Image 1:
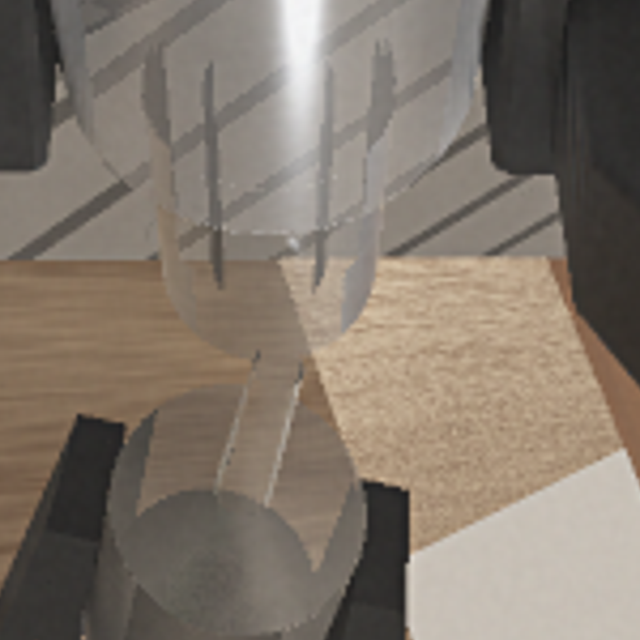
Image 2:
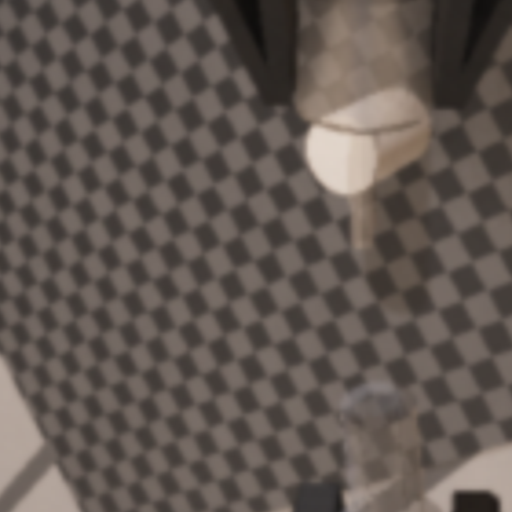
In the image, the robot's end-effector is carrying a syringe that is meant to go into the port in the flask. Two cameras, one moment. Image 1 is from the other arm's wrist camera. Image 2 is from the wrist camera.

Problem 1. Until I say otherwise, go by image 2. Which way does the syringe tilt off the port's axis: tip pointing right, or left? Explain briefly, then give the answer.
Tip at (361, 242)
30 mm back along its center line: (365, 44)
If it were straight, that would be at (340, 37)
The difference has a component of 23.4 px right
At about 7.72 px/mm, that's 23.4 / 7.72 = 3.0 mm
Its rear end leans asin(3.0 / 30) = 6° that way, so its tip points left
Answer: left
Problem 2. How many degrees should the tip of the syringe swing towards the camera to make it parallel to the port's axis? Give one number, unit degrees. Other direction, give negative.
7
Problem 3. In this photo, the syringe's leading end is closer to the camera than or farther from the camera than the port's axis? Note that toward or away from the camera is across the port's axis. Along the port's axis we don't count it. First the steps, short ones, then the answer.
Image 2: tip at (361, 242), port at (377, 403)
Image 1: tip at (279, 366), port at (269, 258)
Let g be the gap along the axis, d the offset away from image 2's camera, and s the offset to the right in image 2
s ≈ 0.2 mm
In image 2 it looks 21.9 mm out along the axis: 0.82 g + 0.57 d = 21.9
In image 1 it looks 6.5 mm out along the axis: 0.39 g - 0.89 d - 0.22 s = 6.5
Solving: g = 24.4 mm, d = 3.3 mm
Answer: farther
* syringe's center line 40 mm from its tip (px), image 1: (210, 599)
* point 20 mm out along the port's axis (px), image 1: (269, 394)
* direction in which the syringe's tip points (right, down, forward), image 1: [0.11, -0.63, -0.77]
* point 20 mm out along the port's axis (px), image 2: (364, 281)
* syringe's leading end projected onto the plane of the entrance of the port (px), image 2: (377, 390)
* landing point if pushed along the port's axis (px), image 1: (280, 198)
